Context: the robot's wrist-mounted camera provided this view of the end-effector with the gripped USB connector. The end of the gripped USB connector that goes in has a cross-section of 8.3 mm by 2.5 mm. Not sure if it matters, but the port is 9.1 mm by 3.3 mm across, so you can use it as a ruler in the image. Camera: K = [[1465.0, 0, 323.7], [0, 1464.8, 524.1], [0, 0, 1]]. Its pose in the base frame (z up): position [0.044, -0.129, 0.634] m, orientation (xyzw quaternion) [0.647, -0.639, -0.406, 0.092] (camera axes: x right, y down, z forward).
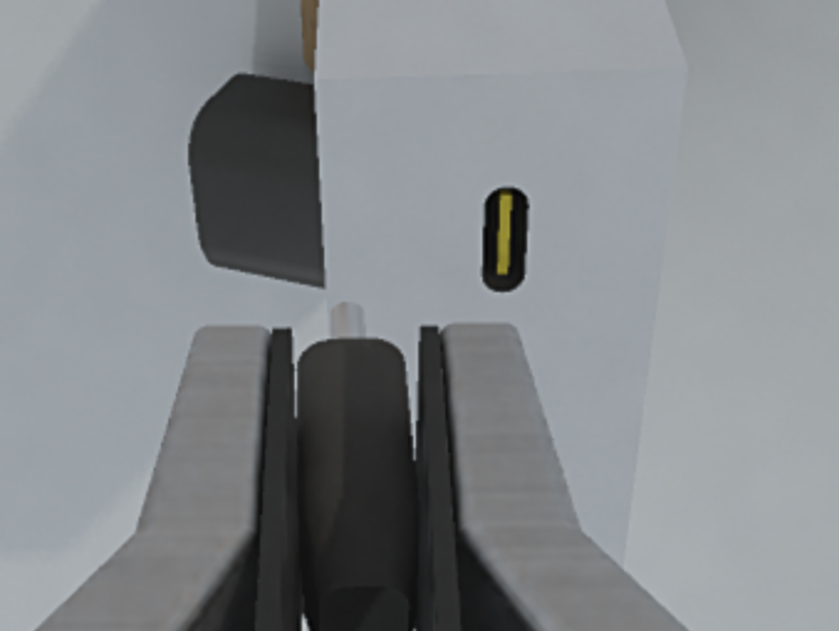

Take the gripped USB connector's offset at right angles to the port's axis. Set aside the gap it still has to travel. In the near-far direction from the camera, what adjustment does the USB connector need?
Move it nearer the camera.

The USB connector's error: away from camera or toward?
Away from the camera.

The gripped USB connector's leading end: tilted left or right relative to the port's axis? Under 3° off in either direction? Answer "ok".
ok

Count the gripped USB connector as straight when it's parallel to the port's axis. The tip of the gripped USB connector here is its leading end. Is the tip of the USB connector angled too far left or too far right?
Too far left

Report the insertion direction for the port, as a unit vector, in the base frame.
[0.04, 0.39, -0.92]

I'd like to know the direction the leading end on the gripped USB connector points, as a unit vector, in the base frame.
[0.10, 0.42, -0.90]

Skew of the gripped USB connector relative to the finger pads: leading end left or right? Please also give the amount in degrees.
left, 2°

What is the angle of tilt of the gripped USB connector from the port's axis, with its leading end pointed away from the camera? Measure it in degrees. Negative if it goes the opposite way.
-3

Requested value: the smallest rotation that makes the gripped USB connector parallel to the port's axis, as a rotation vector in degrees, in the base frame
[-2, 3, 1]

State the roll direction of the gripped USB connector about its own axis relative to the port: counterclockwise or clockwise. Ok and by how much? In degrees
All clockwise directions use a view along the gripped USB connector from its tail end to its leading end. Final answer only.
clockwise, 1°

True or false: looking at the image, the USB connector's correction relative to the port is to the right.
True

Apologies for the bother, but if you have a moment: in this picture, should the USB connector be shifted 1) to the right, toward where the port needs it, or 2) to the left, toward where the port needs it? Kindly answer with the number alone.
1

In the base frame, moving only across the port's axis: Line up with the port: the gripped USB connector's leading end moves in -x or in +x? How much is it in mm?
+x, 2.8 mm

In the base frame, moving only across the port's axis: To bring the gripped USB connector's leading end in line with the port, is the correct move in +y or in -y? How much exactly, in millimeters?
-y, 11.1 mm

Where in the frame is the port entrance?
x=504, y=241

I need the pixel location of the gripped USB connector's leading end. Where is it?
x=347, y=345

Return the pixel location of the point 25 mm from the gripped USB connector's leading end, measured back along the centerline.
x=362, y=609

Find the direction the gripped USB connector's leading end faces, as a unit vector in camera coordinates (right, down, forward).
[-0.02, -0.72, 0.69]

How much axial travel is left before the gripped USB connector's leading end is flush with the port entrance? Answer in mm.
7.0 mm

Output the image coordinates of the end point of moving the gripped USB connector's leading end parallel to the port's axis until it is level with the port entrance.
x=348, y=290

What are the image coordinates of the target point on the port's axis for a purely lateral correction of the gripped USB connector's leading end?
x=511, y=295
